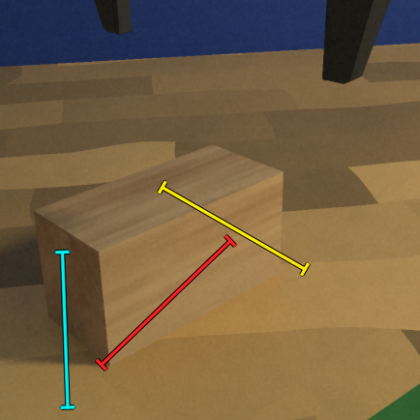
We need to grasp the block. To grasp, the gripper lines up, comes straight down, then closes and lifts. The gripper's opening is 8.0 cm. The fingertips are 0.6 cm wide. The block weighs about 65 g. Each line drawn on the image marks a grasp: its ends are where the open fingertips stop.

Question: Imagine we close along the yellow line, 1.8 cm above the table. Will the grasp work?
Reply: Yes
